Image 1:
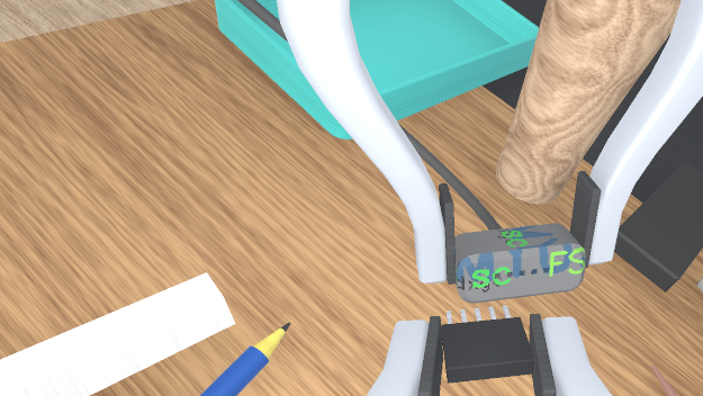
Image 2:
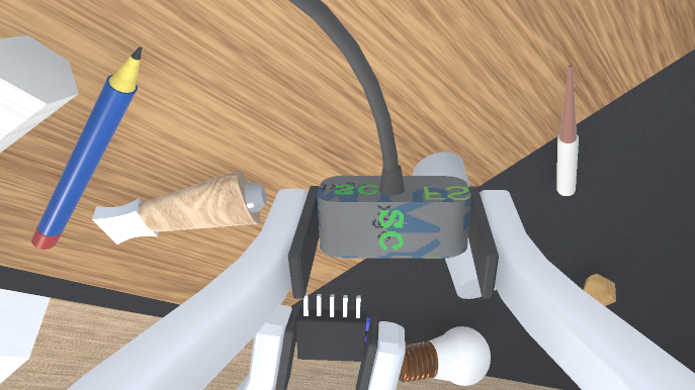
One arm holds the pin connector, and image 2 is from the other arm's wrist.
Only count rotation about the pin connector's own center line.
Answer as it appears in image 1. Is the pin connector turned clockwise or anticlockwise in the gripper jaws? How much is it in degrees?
Clockwise, 1 degree
